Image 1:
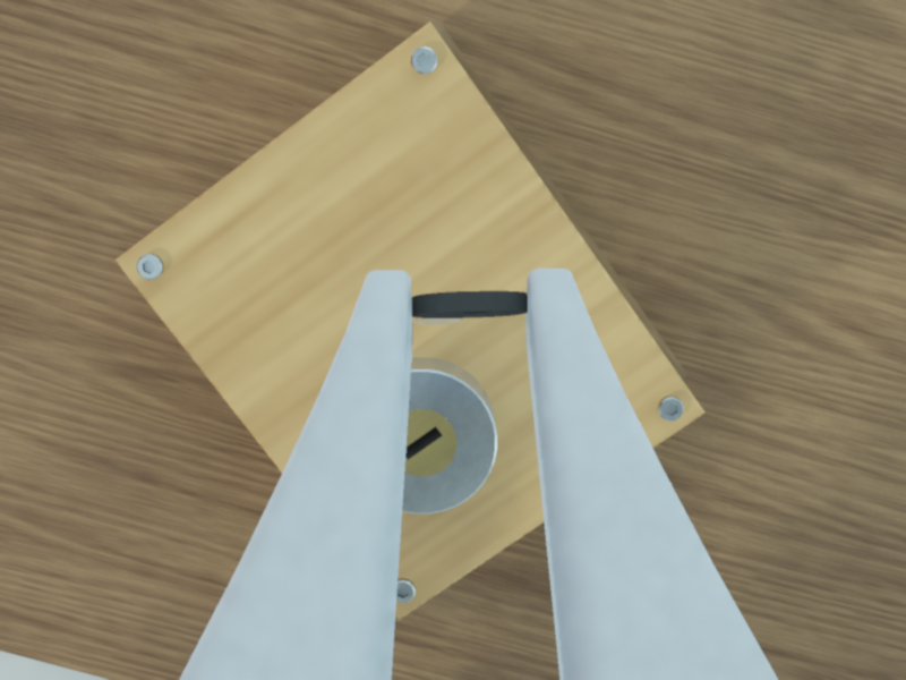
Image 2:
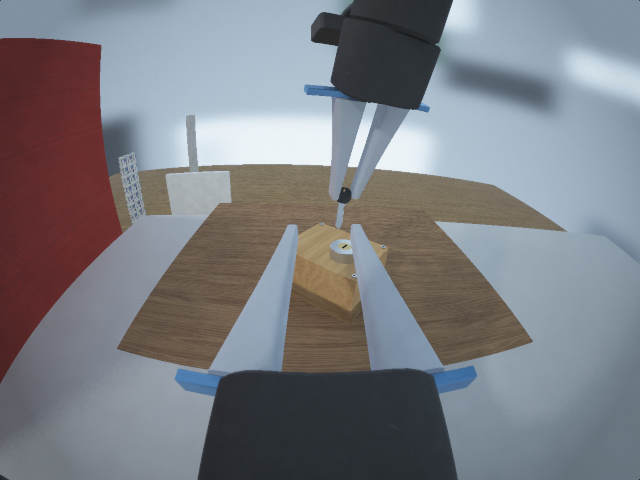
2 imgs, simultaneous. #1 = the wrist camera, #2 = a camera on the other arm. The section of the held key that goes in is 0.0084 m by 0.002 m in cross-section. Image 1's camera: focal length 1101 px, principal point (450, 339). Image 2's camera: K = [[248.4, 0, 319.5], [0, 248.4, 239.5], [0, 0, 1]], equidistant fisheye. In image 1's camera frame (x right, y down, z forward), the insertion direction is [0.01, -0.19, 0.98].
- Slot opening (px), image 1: (421, 443)
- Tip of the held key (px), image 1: (433, 319)
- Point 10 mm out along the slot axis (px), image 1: (420, 457)
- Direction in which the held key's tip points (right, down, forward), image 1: [-0.17, 0.04, 0.98]
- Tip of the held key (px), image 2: (338, 228)
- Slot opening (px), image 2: (344, 246)
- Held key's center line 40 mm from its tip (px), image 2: (343, 193)
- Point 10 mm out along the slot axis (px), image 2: (345, 238)
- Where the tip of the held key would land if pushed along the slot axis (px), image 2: (337, 234)
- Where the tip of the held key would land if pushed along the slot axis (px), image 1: (434, 312)
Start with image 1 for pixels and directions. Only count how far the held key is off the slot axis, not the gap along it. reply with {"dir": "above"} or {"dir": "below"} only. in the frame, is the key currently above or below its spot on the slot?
{"dir": "above"}
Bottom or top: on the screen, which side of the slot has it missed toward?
top
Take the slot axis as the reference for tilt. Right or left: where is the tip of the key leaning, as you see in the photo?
left
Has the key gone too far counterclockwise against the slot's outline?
No
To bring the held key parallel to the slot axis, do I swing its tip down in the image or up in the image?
Up
